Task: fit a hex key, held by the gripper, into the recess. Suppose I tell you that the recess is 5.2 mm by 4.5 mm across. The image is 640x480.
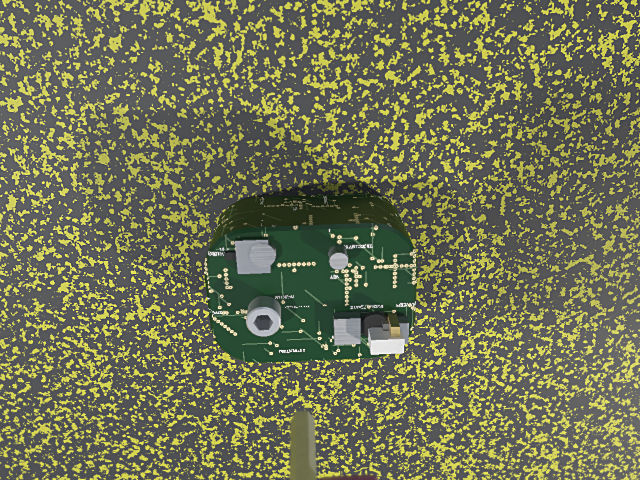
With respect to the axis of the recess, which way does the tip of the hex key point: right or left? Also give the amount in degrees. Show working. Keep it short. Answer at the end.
Tip at (302, 418)
10 mm back along its center line: (303, 459)
If it were straight, that would be at (302, 458)
The difference has a component of 0.1 px right
At about 5.92 px/mm, that's 0.1 / 5.92 = 0.0 mm
Its rear end leans asin(0.0 / 10) = 0° that way
Answer: 0 degrees

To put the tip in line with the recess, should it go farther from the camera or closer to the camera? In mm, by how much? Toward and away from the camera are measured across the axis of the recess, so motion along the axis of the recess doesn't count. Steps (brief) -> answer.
Tip at (302, 418), recess at (263, 322)
Gap along the axis ≈ 45.0 mm
Pushed straight in, it lands at (301, 298)
Its miss has a component of 26.4 px closer to the camera
Scale that way ≈ 3.41 px/mm
Offset = 26.4 / 3.41 = 7.7 mm
Answer: 7.7 mm farther

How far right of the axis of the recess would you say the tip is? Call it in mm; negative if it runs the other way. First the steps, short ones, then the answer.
Tip at (302, 418), recess at (263, 322)
Gap along the axis ≈ 45.0 mm
Pushed straight in, it lands at (301, 298)
Its miss has a component of 37.1 px right
Scale that way ≈ 3.93 px/mm
Offset = 37.1 / 3.93 = 9.4 mm
Answer: +9.4

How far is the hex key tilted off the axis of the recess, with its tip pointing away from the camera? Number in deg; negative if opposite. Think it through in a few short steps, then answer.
If it were straight, the hex key would be seen about 40° from end-on
It's seen about 41° from end-on
Its rear end leans 41 - 40 = 1° farther from the camera, so its tip points closer to the camera
Answer: -1

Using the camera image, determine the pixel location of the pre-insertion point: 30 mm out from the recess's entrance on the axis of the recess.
(255, 398)

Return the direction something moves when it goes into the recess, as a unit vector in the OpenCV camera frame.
[-0.03, -0.40, 0.91]

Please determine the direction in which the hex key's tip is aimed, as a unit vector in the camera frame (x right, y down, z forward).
[-0.03, -0.42, 0.91]

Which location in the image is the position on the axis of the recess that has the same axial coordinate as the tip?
(250, 449)
